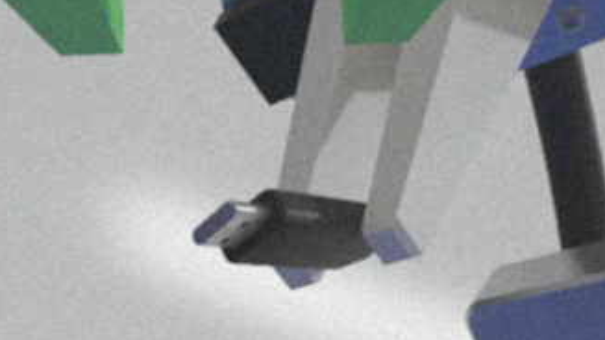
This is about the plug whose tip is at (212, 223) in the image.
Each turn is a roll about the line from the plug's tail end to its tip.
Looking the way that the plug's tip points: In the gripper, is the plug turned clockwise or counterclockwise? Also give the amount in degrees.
clockwise, 18.5°
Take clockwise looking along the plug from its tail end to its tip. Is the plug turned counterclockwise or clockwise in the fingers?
clockwise
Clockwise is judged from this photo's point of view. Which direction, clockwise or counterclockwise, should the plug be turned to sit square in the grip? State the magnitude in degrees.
clockwise, 18.5°
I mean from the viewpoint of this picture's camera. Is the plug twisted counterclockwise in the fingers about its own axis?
yes
